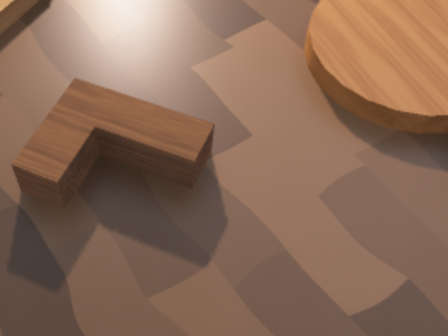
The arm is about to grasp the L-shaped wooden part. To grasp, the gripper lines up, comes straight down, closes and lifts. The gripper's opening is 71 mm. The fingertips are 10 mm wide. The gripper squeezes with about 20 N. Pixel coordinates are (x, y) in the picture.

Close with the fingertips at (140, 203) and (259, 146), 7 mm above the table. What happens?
A finger catches its edge, and pushes it aside.
